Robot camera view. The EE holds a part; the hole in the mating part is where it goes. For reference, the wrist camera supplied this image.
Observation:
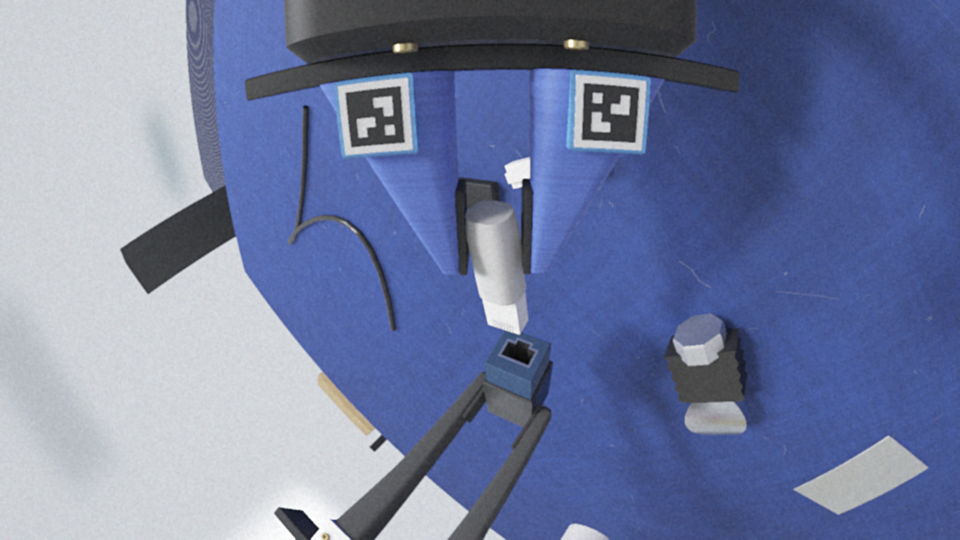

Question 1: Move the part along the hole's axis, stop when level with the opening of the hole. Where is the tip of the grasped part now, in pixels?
(510, 363)

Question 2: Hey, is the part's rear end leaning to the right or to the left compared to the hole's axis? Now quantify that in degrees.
Left, 4 degrees

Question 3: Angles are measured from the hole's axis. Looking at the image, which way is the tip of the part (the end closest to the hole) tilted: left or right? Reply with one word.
right

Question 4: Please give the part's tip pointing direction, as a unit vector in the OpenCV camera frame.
[0.15, 0.75, 0.65]

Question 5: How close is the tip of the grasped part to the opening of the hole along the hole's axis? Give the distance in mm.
27.9 mm

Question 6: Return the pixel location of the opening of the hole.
(518, 353)

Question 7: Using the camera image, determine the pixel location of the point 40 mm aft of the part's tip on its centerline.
(491, 223)

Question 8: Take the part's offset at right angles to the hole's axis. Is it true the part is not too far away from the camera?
Yes

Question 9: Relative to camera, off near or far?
Near

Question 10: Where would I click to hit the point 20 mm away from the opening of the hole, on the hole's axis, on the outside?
(517, 324)

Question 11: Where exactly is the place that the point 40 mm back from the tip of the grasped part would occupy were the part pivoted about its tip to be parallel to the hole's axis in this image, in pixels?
(503, 230)

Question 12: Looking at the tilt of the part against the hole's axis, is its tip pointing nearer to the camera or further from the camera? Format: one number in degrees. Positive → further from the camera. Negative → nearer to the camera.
-5

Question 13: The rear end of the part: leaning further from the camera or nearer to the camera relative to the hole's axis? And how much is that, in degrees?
Further, 5 degrees

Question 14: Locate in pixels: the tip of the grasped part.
(508, 322)

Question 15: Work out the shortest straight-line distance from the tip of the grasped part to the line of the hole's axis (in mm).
5.6 mm
